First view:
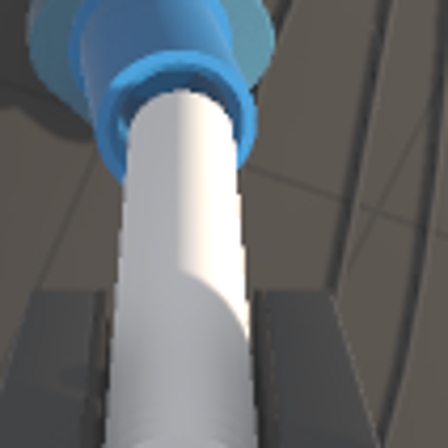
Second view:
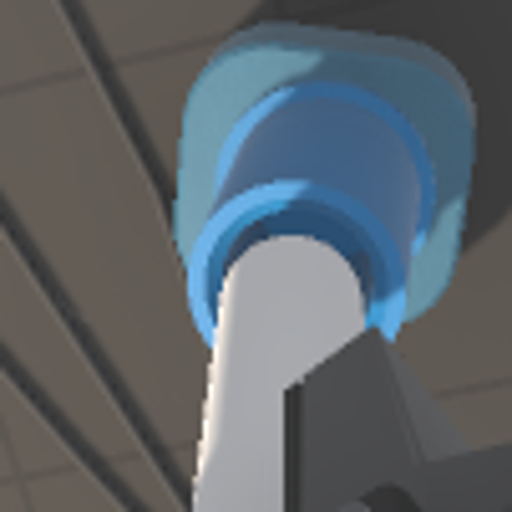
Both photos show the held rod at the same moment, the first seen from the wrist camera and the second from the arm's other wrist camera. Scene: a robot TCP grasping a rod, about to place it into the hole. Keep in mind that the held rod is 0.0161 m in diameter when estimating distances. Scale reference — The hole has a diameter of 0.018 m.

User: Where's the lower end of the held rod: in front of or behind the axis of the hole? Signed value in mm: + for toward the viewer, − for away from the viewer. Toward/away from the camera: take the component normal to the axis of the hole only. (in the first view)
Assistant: 0.0
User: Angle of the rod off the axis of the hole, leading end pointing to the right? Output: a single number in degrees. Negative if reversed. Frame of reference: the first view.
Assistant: 7
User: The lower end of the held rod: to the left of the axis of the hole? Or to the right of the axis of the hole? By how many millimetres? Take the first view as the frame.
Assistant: 0.0 mm
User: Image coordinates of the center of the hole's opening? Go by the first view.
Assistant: (176, 126)
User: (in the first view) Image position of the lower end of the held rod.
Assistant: (181, 139)
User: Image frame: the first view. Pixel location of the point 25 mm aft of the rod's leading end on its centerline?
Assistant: (181, 209)
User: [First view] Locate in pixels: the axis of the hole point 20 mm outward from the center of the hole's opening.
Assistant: (193, 178)
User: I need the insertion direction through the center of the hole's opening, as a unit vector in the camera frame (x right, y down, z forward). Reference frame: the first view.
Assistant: [-0.13, -0.37, 0.92]
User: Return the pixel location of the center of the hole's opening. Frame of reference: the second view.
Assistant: (296, 288)
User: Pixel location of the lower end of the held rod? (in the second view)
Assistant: (291, 305)
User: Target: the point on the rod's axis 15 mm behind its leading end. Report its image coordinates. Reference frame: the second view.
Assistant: (290, 345)
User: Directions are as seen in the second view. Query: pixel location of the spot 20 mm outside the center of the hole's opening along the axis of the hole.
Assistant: (277, 354)
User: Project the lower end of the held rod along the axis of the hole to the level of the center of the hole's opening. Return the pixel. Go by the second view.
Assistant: (296, 288)
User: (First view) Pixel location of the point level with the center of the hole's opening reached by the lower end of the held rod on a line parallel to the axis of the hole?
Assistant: (176, 126)
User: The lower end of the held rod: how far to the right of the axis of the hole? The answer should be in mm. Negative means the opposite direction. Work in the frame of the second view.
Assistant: 0.0
